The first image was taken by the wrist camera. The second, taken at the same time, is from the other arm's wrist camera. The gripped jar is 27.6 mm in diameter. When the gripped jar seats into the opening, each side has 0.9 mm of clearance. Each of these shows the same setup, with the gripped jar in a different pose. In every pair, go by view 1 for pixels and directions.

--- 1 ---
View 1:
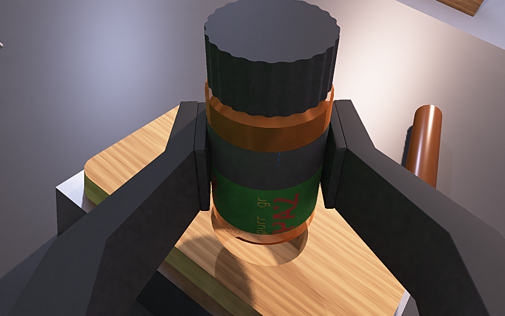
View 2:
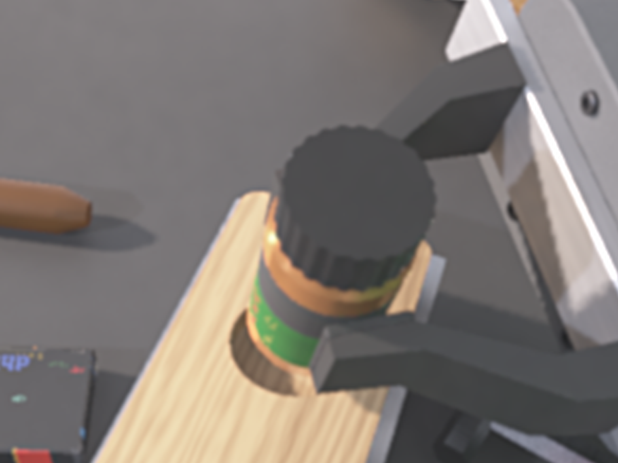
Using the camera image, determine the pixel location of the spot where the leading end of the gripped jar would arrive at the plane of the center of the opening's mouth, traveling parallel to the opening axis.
(254, 228)

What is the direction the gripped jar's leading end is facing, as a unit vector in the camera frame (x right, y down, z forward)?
[-0.01, 0.73, 0.69]

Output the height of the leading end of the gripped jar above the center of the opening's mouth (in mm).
9.5 mm

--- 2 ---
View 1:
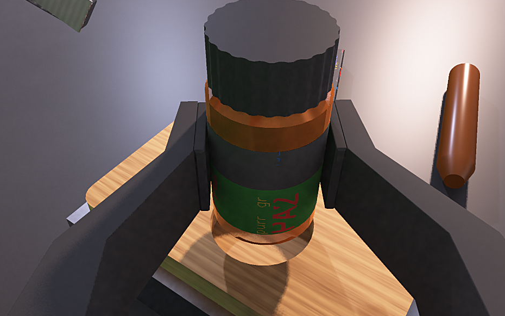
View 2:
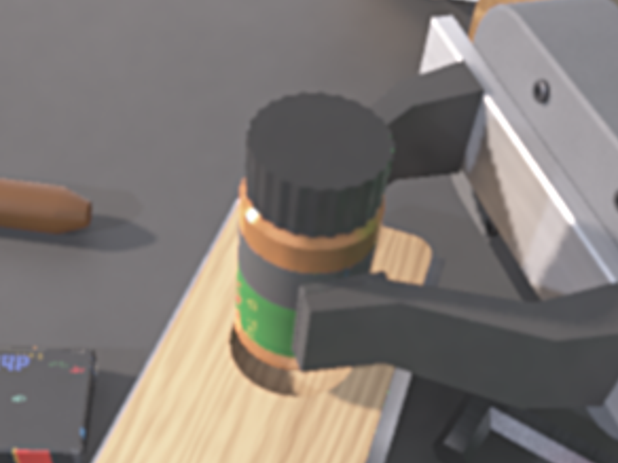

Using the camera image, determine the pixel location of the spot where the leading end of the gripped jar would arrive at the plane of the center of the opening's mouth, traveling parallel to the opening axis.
(263, 221)

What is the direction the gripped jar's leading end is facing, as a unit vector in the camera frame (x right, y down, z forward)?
[-0.01, 0.73, 0.69]

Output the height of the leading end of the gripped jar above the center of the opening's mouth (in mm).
6.2 mm

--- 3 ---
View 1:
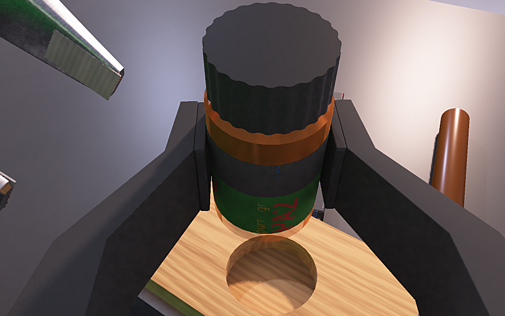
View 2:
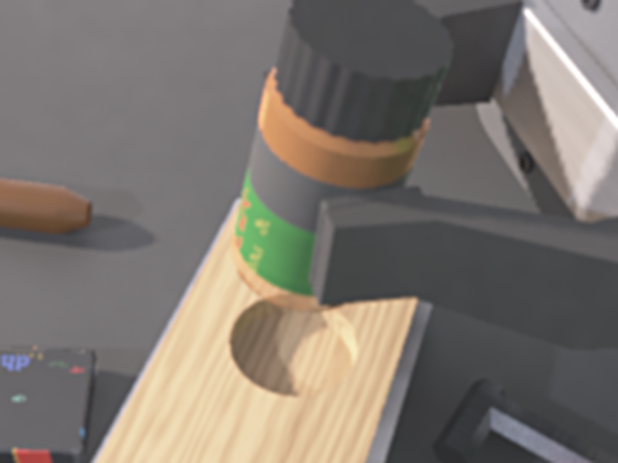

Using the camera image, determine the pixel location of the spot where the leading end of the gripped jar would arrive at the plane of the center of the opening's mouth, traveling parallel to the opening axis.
(261, 265)

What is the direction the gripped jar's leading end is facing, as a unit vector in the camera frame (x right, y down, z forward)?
[0.00, 0.64, 0.77]

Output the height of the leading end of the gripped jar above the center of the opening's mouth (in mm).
31.1 mm

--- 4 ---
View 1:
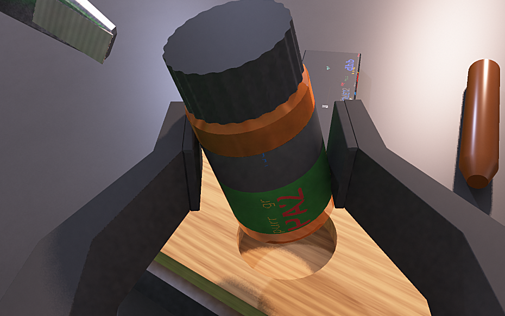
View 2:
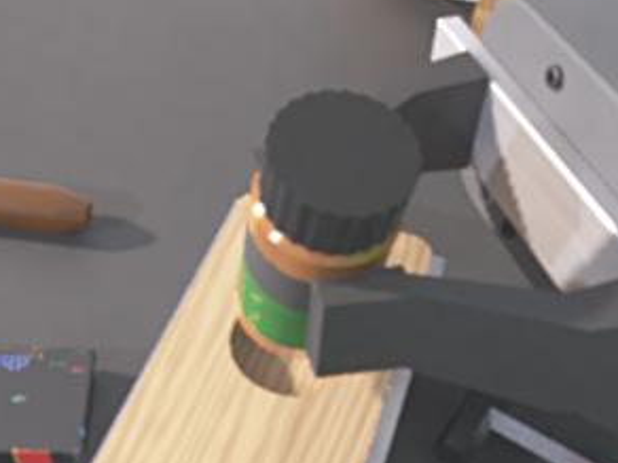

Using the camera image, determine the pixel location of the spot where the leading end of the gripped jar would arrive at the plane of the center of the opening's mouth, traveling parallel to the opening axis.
(286, 235)

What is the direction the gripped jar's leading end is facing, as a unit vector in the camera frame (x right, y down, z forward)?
[0.27, 0.69, 0.67]

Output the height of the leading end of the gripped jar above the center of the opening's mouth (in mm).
13.7 mm

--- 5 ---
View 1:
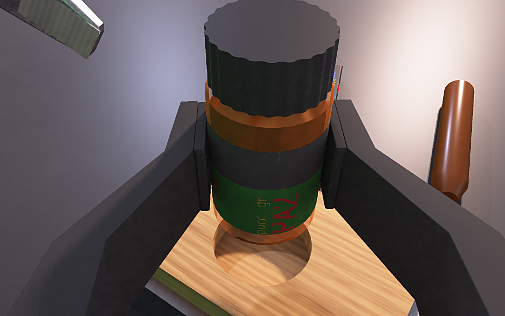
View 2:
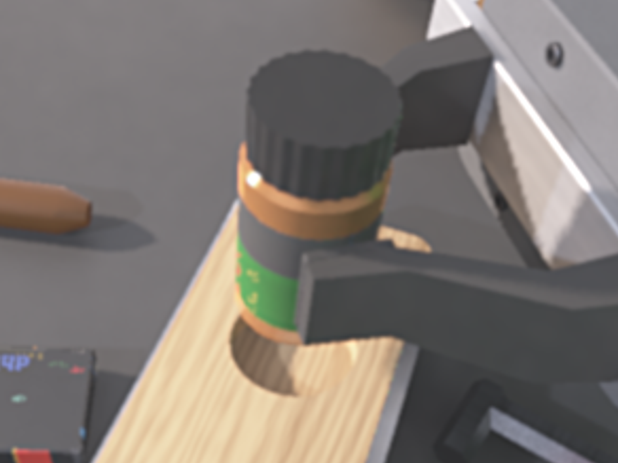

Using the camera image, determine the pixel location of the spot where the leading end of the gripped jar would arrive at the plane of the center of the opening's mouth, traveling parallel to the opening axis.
(262, 241)

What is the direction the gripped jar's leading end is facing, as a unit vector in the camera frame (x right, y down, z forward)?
[-0.01, 0.73, 0.69]

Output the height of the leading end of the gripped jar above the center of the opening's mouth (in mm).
15.7 mm
